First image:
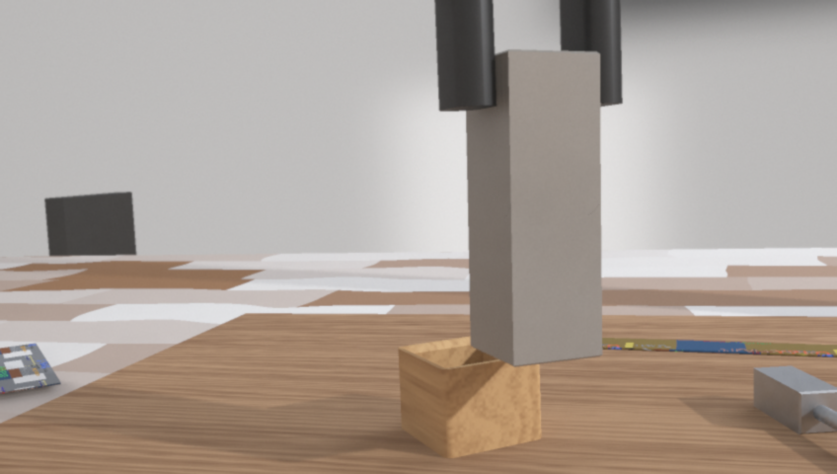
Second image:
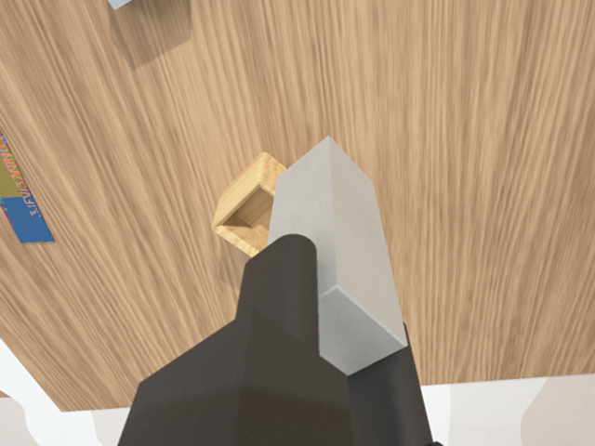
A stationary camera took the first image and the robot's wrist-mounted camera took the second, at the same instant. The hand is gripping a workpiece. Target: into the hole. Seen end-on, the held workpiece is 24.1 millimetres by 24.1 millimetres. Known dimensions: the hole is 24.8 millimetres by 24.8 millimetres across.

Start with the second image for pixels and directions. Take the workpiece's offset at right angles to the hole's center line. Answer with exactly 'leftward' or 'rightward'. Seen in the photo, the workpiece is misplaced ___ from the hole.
rightward

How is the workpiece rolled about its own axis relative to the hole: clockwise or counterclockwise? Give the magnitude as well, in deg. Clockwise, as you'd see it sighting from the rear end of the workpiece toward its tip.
Clockwise, 4 degrees

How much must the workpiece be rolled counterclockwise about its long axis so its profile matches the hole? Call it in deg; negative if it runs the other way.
4

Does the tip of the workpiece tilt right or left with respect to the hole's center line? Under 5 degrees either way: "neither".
neither

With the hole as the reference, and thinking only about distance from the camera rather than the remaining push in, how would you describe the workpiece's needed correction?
Further from the camera

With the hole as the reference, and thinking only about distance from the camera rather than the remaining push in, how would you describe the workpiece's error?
Closer to the camera than the target

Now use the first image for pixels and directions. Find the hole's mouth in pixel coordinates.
(466, 350)

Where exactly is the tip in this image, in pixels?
(534, 352)

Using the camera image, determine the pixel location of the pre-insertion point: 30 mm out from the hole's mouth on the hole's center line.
(462, 248)

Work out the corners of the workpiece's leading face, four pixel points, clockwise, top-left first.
(473, 347), (551, 339), (599, 356), (514, 367)

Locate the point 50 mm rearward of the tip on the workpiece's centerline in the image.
(531, 152)

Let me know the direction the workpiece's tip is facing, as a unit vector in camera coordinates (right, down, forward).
[0.03, 1.00, 0.08]

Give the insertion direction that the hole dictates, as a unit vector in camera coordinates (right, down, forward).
[0.04, 0.99, 0.09]

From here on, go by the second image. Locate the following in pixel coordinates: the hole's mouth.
(263, 226)

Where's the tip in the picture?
(324, 179)

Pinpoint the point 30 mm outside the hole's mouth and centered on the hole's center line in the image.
(256, 277)

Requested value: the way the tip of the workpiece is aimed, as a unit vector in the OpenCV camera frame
[0.04, -0.57, 0.82]

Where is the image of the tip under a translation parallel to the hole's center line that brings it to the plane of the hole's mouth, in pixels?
(324, 170)

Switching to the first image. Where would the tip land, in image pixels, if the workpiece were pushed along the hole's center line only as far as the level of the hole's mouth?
(534, 377)
